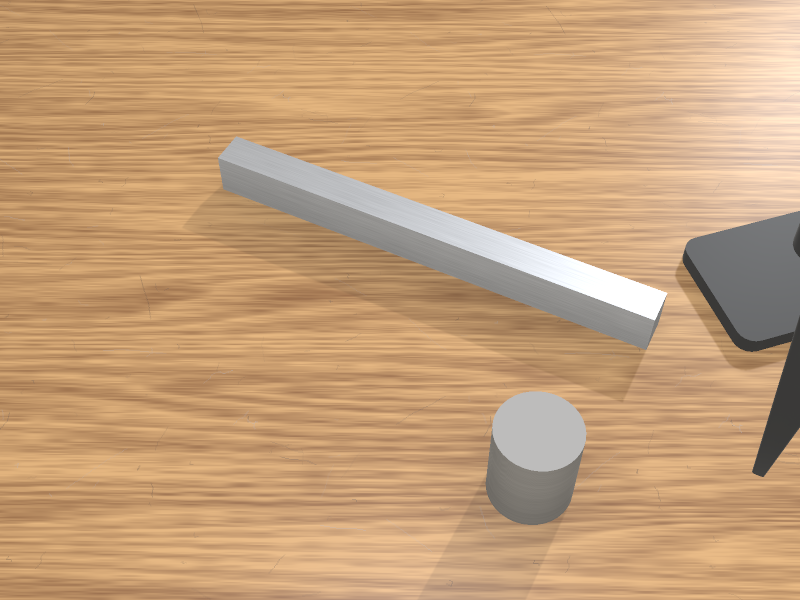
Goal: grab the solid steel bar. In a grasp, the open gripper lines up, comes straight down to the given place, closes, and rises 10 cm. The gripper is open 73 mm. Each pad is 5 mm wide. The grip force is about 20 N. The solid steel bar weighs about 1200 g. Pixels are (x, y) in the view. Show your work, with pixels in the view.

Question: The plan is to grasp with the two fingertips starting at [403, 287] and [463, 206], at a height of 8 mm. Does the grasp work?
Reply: Way in: clear.
The fingers overlap it by 19 mm from their tips.
Width at the pads: 21 mm
Once gripped, the pads press on it head-on.
Weight: about 1200 g
Center of mass: [430, 237], 3 mm horizontally from the middle of where it's gripped
The pads can hold that.
Answer: Yes.
